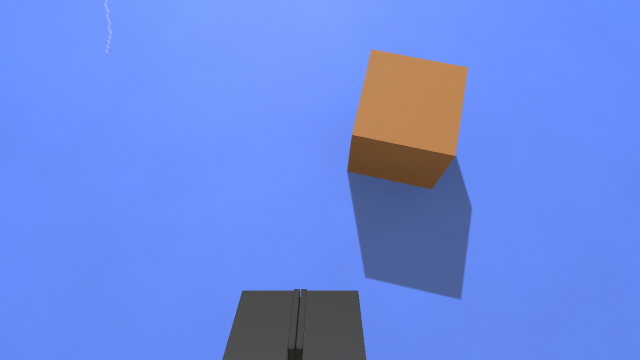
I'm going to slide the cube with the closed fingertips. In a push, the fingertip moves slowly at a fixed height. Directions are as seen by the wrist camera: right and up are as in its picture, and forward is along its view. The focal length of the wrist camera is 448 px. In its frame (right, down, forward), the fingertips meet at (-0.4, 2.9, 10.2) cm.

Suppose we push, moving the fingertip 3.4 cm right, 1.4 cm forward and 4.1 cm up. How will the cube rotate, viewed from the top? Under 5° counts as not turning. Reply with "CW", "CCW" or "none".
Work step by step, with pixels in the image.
The push goes from (300, 307) to (435, 135).
In the image, it goes mostly up.
The center of mass is at (403, 123).
The push's line passes right of the center of mass.
Pushing up, right of the center of mass, turns it counterclockwise.
Answer: CCW

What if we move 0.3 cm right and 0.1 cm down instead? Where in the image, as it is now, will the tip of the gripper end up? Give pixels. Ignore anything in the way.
(313, 313)

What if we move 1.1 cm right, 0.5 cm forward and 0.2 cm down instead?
(348, 312)

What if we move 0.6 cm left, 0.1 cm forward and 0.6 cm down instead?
(274, 331)
